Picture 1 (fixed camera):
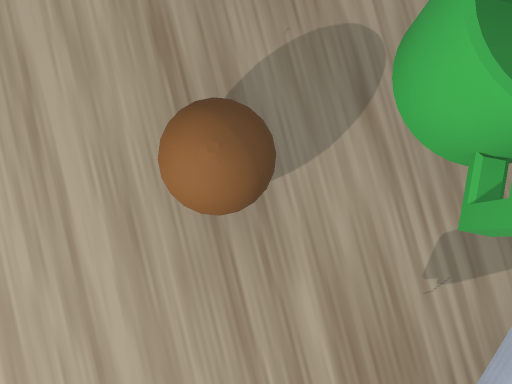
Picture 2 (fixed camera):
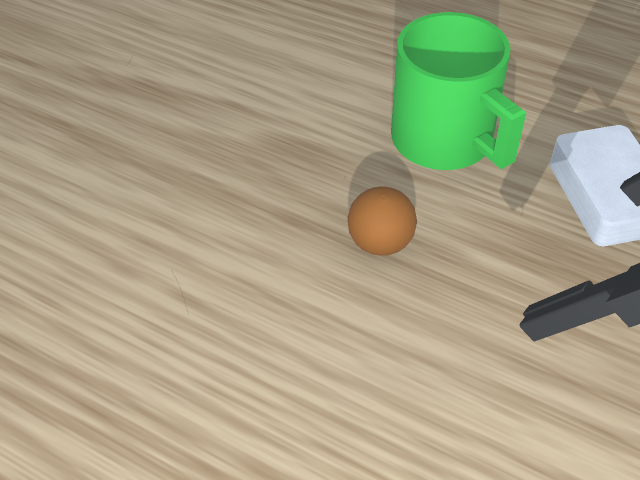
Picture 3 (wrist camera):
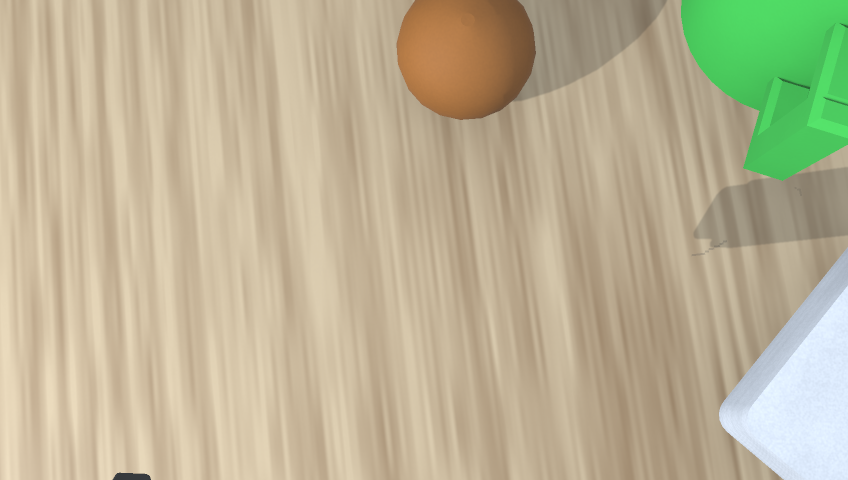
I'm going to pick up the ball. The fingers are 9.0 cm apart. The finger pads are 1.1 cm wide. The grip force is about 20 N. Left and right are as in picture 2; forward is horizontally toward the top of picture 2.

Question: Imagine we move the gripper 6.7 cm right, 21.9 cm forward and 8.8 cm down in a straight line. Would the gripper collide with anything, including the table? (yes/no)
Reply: yes
